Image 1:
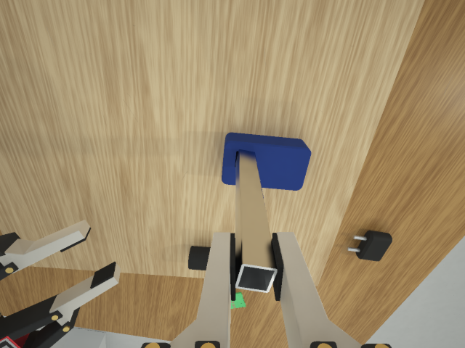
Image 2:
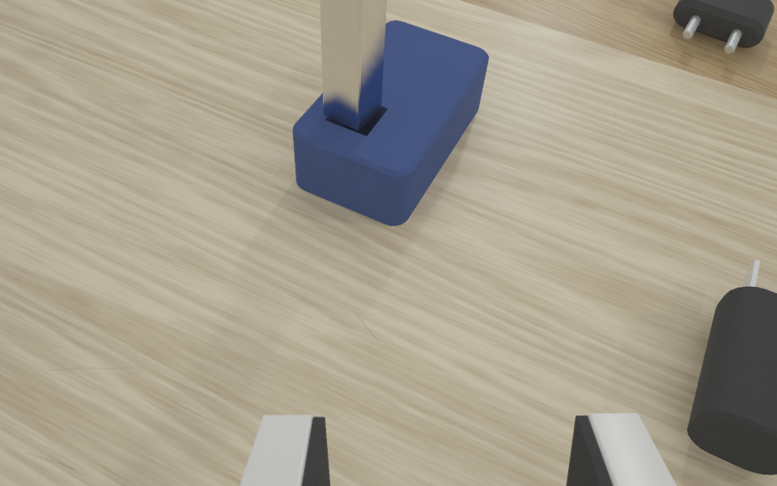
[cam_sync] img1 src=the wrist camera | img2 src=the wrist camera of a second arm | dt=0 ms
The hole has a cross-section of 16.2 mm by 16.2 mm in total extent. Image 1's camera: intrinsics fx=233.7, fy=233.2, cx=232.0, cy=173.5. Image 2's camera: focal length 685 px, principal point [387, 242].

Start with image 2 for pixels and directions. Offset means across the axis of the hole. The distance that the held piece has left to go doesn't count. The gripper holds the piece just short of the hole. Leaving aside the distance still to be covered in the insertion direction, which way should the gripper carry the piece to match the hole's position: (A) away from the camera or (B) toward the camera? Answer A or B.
B
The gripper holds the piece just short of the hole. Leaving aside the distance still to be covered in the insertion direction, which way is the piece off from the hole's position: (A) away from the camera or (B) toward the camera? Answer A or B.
A
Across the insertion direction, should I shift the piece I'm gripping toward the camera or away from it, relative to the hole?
I should shift it toward the camera.
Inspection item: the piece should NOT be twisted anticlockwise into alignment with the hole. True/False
False
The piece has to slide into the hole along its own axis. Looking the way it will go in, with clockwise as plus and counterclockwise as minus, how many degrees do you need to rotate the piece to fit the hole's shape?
-6.0°
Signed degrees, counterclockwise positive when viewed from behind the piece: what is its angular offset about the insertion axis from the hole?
-6.0
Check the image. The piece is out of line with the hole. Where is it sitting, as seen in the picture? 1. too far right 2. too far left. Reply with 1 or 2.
2
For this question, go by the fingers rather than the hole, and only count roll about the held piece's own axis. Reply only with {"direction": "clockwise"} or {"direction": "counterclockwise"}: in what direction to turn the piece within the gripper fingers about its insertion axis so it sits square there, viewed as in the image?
{"direction": "counterclockwise"}
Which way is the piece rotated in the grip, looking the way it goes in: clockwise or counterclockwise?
clockwise
